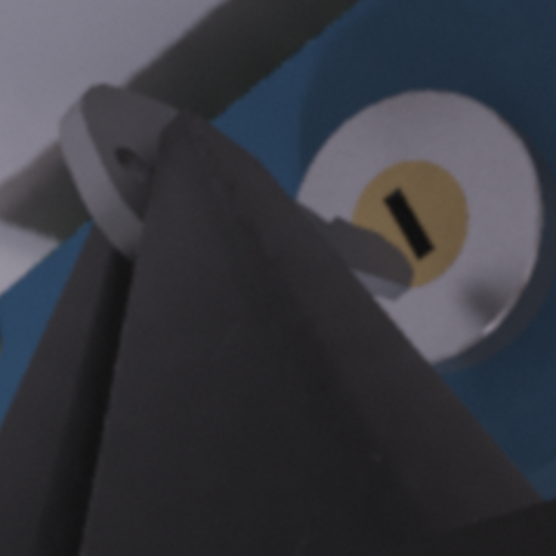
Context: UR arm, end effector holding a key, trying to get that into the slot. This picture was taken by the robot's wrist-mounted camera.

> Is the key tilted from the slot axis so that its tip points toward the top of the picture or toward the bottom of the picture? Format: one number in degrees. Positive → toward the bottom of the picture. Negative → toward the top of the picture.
-4

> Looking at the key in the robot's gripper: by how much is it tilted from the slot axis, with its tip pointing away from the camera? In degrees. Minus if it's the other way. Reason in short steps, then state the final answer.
Tip at [401, 268]
30 mm back along its center line: [208, 204]
If it were straight, that would be at [245, 198]
The difference has a component of 32.6 px further from the camera
At about 8.95 px/mm, that's 32.6 / 8.95 = 3.6 mm
Its tail end leans asin(3.6 / 30) = 7° that way, so its tip points nearer to the camera
Final answer: -7

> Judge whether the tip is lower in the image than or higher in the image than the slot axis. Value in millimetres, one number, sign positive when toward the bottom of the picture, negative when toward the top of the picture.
+4.6

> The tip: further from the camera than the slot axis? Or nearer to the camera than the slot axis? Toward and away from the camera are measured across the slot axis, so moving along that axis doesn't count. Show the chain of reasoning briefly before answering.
Tip at [401, 268], slot at [408, 223]
Gap along the axis ≈ 8.7 mm
Pushed straight in, it lands at [439, 285]
Its miss has a component of 53.3 px nearer to the camera
Scale that way ≈ 8.16 px/mm
Offset = 53.3 / 8.16 = 6.5 mm
Final answer: nearer
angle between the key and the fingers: 62°
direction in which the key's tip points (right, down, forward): [0.67, 0.31, 0.68]
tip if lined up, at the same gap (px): [370, 204]
